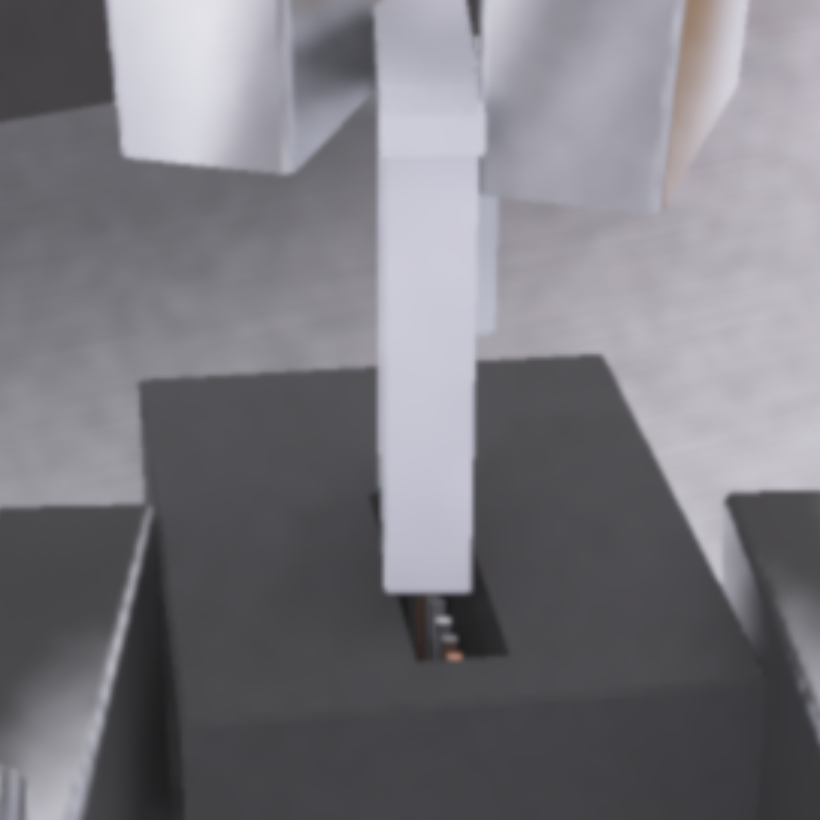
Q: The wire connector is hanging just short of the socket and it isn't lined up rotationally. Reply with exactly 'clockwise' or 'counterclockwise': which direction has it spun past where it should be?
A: clockwise

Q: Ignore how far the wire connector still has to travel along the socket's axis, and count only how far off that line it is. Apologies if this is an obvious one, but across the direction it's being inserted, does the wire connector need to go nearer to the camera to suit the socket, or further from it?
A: nearer

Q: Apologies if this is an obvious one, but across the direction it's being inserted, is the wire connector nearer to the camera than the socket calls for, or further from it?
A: further

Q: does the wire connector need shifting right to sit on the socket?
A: yes
